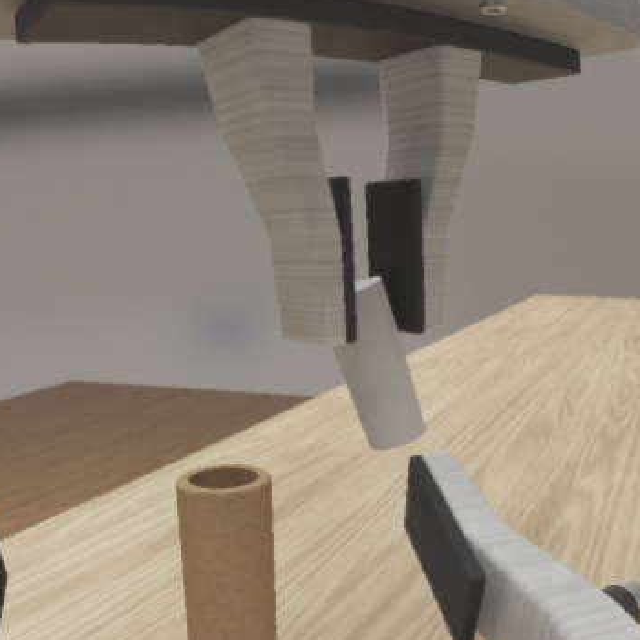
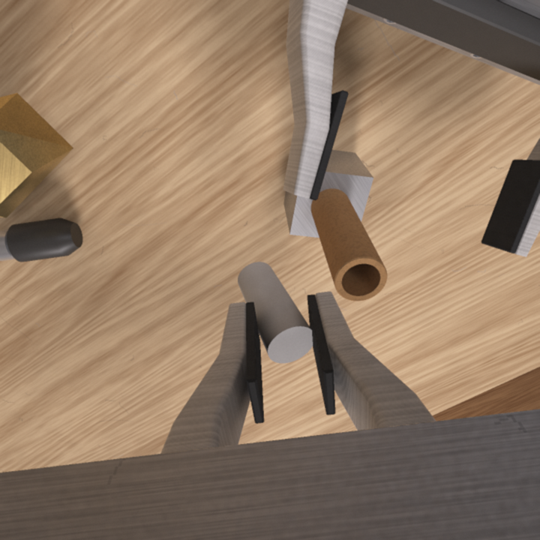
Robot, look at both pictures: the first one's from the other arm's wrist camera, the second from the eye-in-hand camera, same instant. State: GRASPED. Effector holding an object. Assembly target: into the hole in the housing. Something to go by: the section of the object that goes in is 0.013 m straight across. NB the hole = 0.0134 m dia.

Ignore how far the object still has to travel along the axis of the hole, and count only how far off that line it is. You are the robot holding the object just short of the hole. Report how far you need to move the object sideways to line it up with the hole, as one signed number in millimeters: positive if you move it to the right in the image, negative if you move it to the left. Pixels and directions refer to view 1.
-34 mm
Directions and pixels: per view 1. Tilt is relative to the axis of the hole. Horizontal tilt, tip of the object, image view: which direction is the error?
Right
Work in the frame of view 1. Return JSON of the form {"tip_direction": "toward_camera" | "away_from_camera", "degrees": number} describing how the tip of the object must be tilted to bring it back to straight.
{"tip_direction": "toward_camera", "degrees": 3}
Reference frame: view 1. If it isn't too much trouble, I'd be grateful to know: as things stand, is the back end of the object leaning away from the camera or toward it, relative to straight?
Toward
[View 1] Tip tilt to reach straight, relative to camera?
3° toward the camera.
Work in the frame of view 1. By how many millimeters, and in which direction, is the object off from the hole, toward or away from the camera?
13 mm away from the camera
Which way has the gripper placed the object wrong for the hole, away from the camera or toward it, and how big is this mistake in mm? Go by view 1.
Away from the camera, 13 mm.
